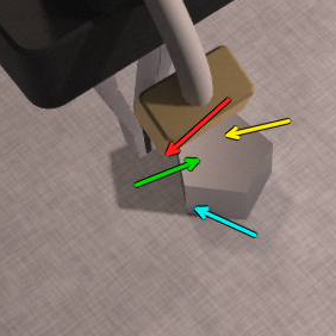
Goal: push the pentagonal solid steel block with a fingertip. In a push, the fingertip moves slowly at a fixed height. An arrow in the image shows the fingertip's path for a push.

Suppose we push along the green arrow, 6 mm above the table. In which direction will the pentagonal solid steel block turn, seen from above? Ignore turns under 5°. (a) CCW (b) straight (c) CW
c
